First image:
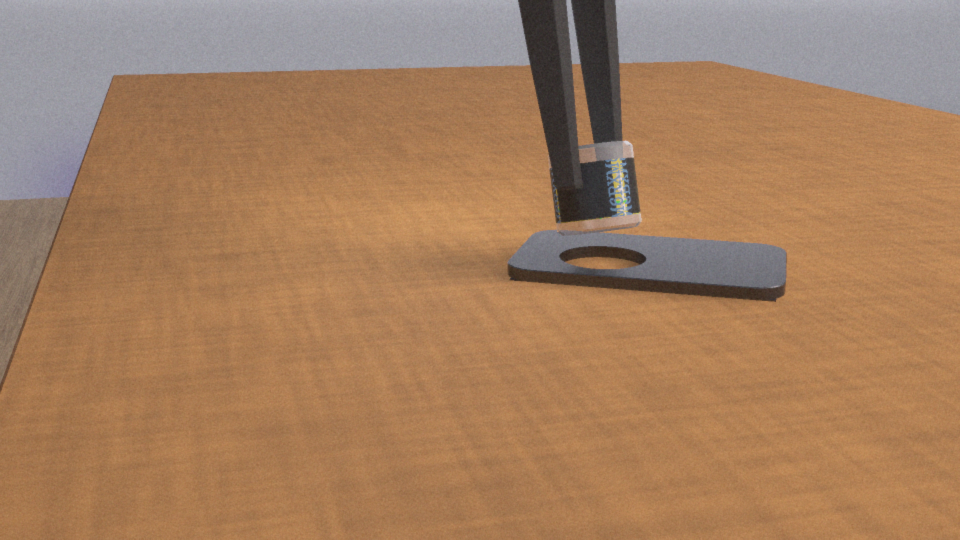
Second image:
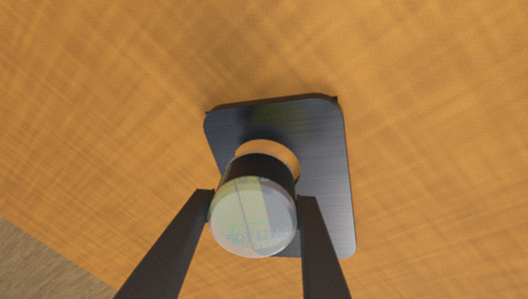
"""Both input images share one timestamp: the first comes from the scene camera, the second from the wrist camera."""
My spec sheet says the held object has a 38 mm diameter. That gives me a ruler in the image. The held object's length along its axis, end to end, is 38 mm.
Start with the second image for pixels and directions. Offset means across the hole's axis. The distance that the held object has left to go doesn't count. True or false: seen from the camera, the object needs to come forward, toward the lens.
False
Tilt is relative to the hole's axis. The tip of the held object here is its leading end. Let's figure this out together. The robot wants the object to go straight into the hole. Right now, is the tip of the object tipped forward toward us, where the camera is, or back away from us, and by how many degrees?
Back away from us, 14 degrees.
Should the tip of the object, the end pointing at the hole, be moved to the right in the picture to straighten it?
Yes
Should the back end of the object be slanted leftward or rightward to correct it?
It should be slanted leftward.
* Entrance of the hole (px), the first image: (602, 257)
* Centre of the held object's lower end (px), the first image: (599, 231)
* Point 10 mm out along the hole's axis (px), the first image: (603, 235)
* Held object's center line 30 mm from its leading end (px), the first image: (591, 164)
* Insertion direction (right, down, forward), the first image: [-0.01, 0.96, 0.27]
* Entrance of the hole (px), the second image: (265, 168)
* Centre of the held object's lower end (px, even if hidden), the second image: (258, 180)
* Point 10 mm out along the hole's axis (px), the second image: (262, 180)
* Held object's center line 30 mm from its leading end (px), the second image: (253, 213)
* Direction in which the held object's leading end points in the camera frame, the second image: [0.07, -0.39, 0.92]
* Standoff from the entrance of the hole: 1.23 cm
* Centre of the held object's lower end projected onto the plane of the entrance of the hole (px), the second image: (263, 166)
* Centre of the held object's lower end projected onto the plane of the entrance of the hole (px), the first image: (598, 257)
